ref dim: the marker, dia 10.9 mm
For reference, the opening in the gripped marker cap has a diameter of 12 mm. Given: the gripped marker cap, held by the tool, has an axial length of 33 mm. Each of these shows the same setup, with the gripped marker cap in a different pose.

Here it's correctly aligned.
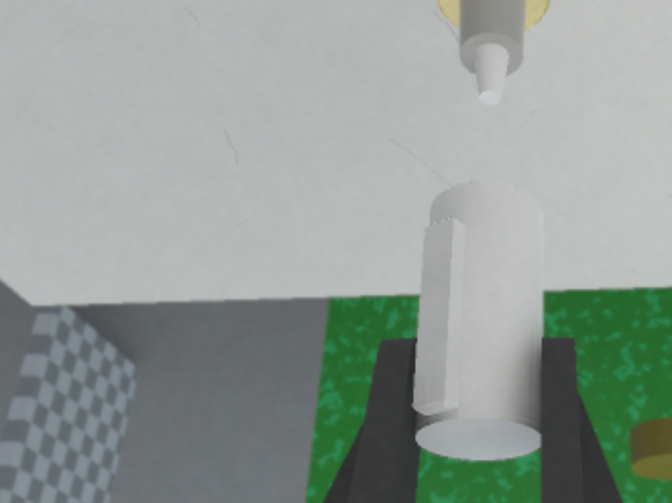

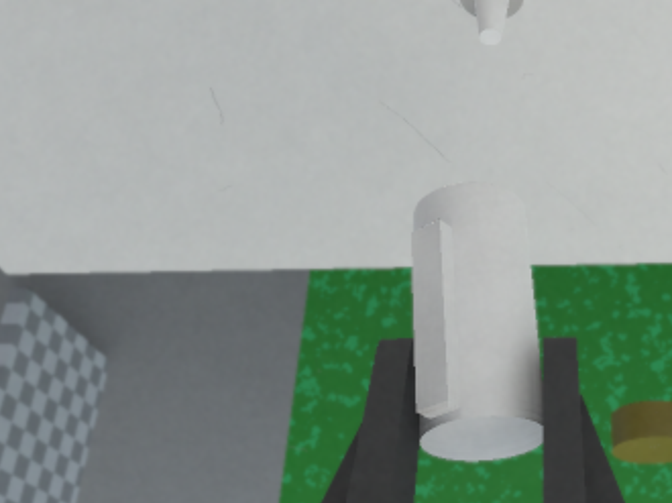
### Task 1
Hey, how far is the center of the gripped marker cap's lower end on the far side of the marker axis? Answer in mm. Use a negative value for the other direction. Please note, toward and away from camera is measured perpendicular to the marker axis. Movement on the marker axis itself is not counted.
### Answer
6.3
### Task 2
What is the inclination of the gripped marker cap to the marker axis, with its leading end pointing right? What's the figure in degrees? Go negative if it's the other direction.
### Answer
-5
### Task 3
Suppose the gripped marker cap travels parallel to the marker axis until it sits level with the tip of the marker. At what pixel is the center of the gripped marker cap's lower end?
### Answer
(475, 66)

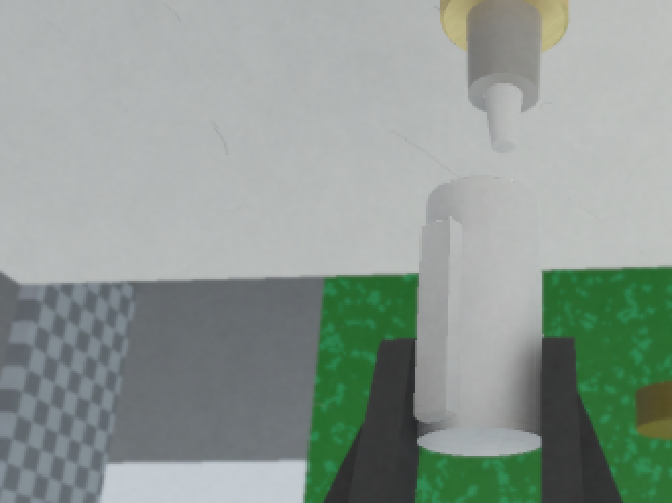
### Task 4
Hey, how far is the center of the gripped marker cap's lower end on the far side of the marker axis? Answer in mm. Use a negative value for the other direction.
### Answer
4.5
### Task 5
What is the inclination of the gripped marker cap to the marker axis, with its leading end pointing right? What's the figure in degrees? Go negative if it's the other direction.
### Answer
-1
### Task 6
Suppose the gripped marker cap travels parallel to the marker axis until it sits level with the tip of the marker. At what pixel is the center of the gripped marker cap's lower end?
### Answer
(484, 163)

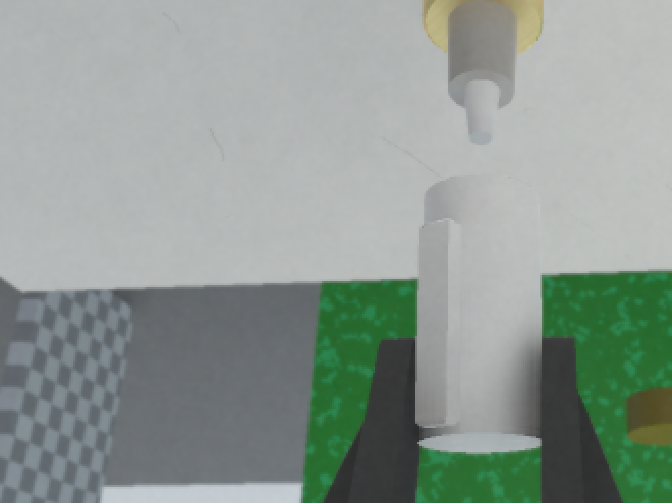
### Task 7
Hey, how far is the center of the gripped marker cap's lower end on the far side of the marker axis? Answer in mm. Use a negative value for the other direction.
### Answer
-3.6
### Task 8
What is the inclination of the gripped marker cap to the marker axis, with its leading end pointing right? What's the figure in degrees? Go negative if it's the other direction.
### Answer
-1
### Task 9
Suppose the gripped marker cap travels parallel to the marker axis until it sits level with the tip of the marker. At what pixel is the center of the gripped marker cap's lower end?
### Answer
(482, 123)

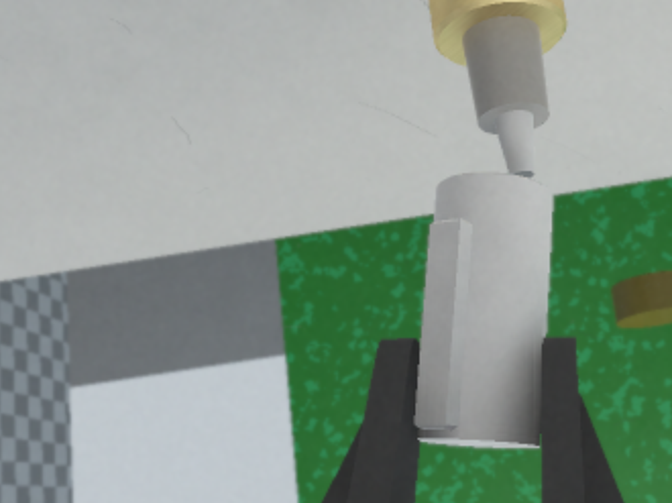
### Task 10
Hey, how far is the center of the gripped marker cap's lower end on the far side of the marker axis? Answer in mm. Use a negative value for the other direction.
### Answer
0.1
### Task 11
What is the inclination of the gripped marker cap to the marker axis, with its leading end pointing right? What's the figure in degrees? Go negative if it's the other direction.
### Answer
11
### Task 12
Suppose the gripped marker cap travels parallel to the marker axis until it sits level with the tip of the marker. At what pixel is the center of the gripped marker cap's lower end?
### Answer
(493, 180)

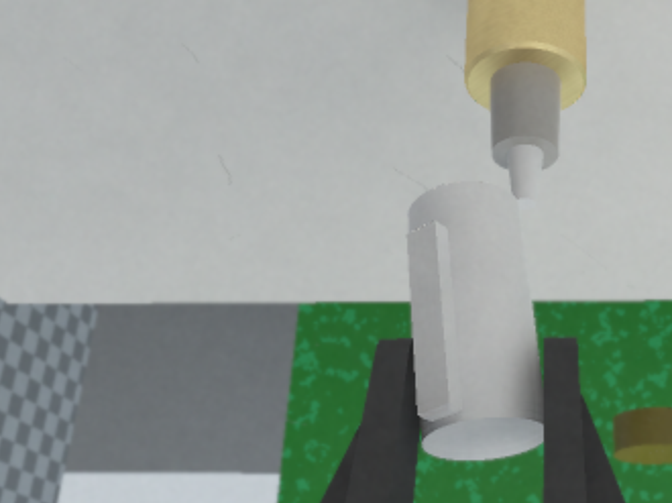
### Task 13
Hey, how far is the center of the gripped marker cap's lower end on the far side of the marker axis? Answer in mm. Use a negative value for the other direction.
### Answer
-2.1
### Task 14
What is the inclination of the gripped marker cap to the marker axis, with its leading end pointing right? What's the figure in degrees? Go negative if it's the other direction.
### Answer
-7
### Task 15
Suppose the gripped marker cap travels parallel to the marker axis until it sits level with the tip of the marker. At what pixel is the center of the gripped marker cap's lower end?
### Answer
(464, 195)

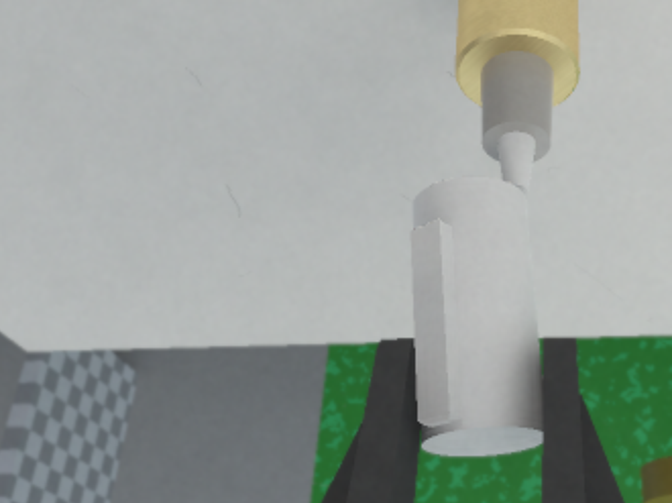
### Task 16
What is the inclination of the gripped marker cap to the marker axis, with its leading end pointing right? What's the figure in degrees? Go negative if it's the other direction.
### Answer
-5
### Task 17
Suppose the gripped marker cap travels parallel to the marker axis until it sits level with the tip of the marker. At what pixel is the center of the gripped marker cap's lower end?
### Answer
(469, 190)

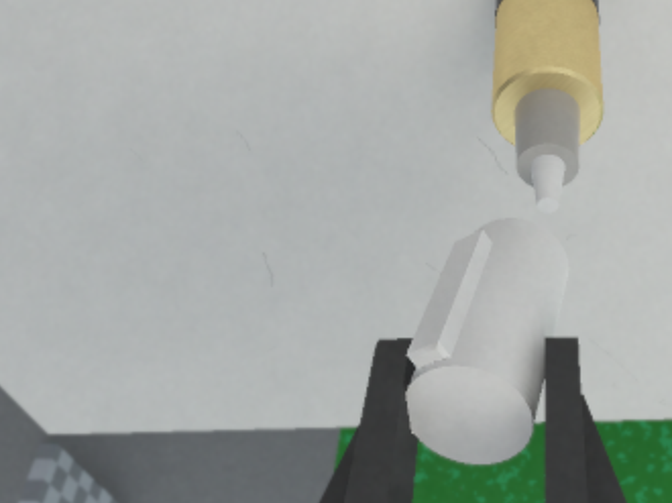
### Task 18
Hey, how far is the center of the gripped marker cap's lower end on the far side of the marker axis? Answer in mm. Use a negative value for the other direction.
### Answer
2.2
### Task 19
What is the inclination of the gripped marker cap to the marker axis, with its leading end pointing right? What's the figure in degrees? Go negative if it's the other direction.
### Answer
9
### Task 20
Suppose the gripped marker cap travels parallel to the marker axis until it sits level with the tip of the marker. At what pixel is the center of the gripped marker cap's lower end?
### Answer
(517, 215)
